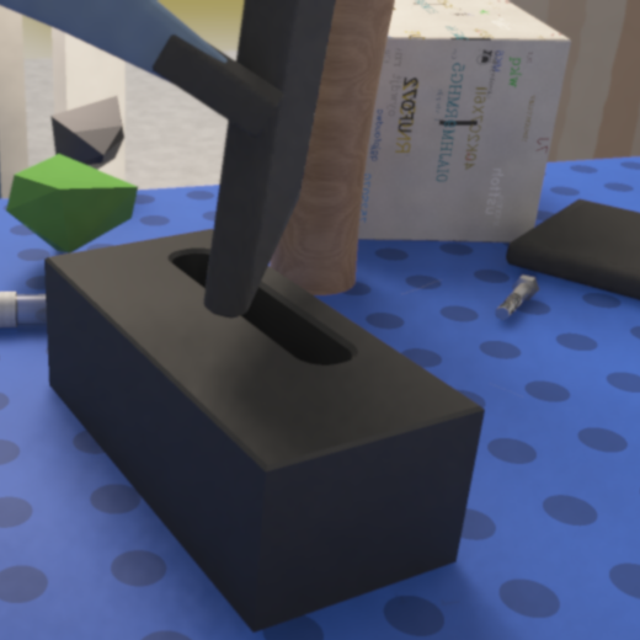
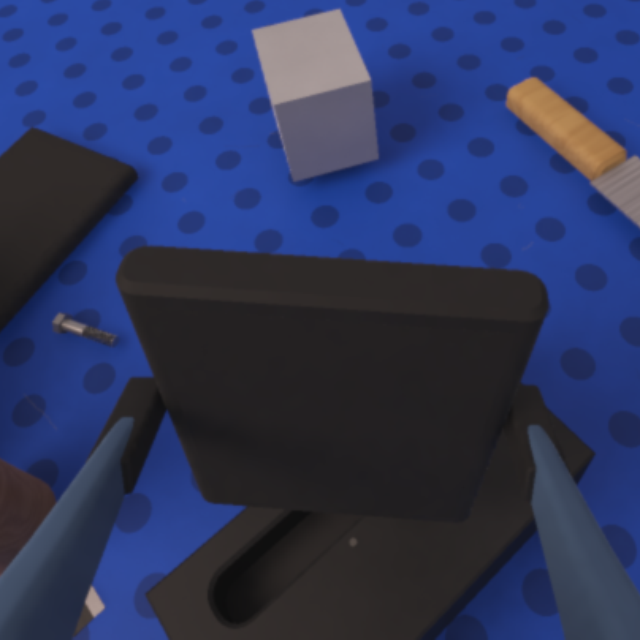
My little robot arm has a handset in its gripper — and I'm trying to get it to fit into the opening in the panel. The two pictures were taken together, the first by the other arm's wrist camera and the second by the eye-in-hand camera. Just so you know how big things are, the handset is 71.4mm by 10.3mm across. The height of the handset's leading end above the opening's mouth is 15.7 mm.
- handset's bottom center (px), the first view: (255, 249)
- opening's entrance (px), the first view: (253, 299)
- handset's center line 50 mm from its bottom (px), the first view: (286, 54)
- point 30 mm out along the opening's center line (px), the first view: (261, 190)
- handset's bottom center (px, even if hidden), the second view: (335, 494)
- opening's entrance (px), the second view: (328, 509)
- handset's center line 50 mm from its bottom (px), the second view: (333, 407)
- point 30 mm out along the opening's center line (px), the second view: (314, 479)
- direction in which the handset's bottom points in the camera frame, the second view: [-0.02, 0.70, 0.71]
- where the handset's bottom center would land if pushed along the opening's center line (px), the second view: (342, 509)
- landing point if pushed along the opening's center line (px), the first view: (251, 305)
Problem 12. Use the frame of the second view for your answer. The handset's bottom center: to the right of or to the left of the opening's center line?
right
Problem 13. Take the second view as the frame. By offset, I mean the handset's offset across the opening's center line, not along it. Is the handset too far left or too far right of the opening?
right
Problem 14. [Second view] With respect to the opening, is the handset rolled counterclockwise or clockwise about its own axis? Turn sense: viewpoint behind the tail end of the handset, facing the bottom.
clockwise
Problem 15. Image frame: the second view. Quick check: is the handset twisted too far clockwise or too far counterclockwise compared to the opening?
clockwise
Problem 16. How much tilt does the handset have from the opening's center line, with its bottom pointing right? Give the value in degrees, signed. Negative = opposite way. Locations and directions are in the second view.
-6
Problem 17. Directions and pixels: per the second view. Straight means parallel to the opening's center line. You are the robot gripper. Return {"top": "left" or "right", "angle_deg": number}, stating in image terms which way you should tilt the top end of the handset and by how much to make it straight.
{"top": "left", "angle_deg": 6}
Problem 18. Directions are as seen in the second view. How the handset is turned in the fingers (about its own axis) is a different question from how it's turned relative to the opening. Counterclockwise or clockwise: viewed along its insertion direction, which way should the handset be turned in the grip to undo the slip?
It should be turned counterclockwise in the grip.
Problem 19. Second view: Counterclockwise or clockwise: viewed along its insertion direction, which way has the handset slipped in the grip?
It has slipped clockwise in the grip.
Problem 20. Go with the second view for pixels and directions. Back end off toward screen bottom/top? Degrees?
Toward screen top, 6°
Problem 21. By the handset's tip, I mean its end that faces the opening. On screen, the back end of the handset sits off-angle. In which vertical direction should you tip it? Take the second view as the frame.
Down
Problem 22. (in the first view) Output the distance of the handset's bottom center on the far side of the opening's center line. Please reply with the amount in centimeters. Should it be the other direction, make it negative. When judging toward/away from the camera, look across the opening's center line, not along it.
-0.38
